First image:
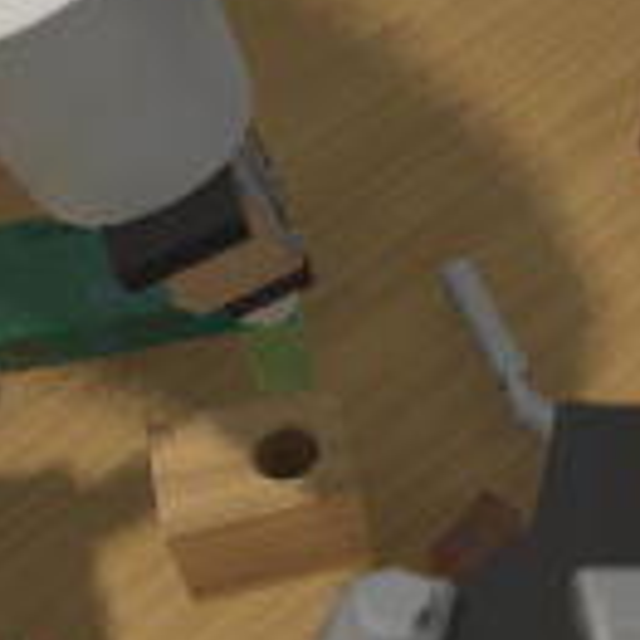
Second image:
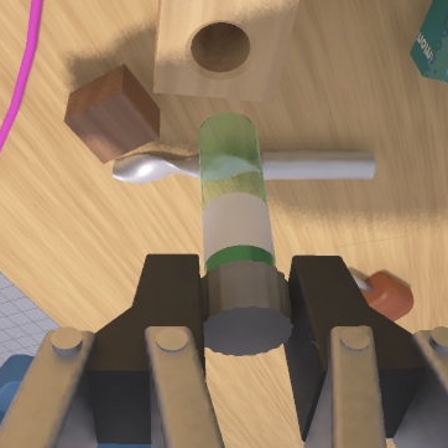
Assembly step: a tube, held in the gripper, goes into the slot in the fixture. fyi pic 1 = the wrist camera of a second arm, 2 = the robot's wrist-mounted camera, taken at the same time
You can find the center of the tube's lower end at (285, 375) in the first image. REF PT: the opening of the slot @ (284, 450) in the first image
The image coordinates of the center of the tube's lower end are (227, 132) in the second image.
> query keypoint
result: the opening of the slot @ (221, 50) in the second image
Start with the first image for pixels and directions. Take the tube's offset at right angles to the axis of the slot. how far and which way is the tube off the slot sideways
5.0 mm right

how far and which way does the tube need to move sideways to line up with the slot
5.0 mm left
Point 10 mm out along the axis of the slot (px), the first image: (278, 427)
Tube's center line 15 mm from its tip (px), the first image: (275, 335)
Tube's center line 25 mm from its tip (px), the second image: (234, 209)
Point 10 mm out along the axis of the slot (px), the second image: (223, 71)
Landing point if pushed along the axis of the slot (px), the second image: (219, 66)
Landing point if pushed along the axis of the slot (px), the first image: (303, 445)

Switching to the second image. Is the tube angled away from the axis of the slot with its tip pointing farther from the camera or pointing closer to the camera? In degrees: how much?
0.0°

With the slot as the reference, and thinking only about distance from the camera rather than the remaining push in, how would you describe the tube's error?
Further from the camera than the target

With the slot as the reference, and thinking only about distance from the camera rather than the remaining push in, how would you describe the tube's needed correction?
Closer to the camera
